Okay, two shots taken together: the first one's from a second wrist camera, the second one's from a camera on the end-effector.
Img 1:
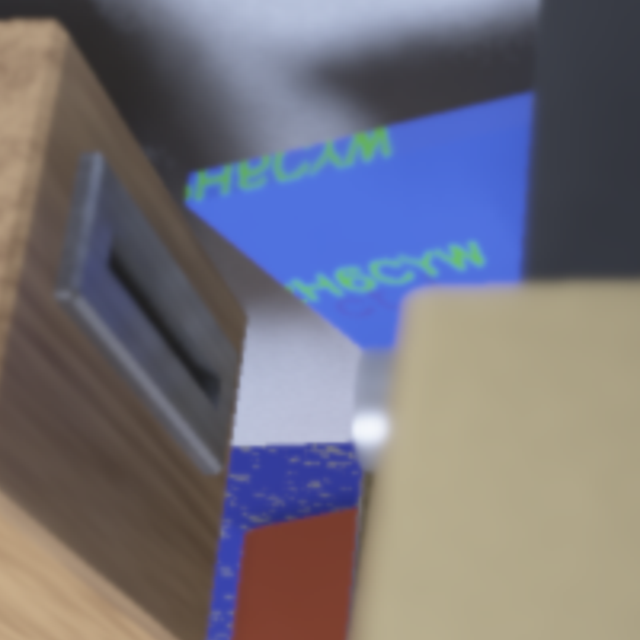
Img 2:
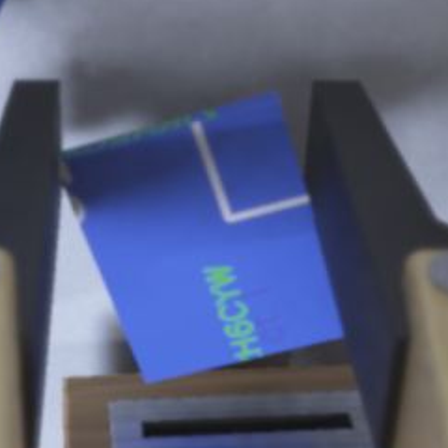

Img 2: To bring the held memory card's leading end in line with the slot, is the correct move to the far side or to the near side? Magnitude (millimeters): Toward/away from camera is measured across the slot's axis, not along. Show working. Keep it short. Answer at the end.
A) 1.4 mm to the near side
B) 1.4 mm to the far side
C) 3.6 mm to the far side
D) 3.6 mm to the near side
Img 2: leading end at [246, 353], slot at [247, 425]
Img 1: leading end at [289, 276], slot at [169, 328]
Let g be the gap along the axis, d the offset away from img 2's camera, and s the offset to the right in img 2
s ≈ -0.7 mm
In img 2 it looks 7.6 mm out along the axis: 0.67 g + 0.74 d = 7.6
In img 1 it looks 7.5 mm out along the axis: 0.95 g + 0.18 d + 0.25 s = 7.5
Solving: g = 7.4 mm, d = 3.6 mm
Answer: D
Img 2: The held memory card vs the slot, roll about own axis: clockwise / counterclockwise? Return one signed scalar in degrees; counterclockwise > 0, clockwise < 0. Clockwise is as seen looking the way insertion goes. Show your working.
Across its leading end, its midline runs from [146, 377] to [349, 329]
Matched to the slot, that would run from [147, 382] to [347, 324]
So it's rolled about 4° clockwise
Answer: -4
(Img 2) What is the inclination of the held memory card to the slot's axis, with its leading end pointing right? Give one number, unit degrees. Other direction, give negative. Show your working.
Leading end at [246, 353]
30 mm back along its center line: [169, 142]
If it were straight, that would be at [261, 134]
The difference has a component of 92.0 px left
At about 9.8 px/mm, that's 92.0 / 9.8 = 9.4 mm
Its rear end leans asin(9.4 / 30) = 18° that way, so its leading end points right
Answer: 18
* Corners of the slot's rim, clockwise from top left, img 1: [112, 229], [221, 379], [217, 411], [106, 266]
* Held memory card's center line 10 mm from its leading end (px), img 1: [425, 247]
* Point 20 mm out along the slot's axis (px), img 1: [476, 322]
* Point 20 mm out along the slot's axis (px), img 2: [257, 290]
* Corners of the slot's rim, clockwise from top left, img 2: [140, 421], [349, 412], [354, 428], [142, 438]
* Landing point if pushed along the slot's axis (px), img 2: [243, 400]
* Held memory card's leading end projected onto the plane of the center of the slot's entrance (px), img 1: [177, 279]
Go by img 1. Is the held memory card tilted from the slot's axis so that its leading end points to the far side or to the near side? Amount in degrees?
Far side, 16°
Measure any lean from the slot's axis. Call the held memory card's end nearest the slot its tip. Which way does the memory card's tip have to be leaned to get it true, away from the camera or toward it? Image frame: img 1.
Toward
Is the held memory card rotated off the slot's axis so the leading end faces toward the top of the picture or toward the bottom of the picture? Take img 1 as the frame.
Down
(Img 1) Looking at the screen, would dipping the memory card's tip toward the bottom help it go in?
No
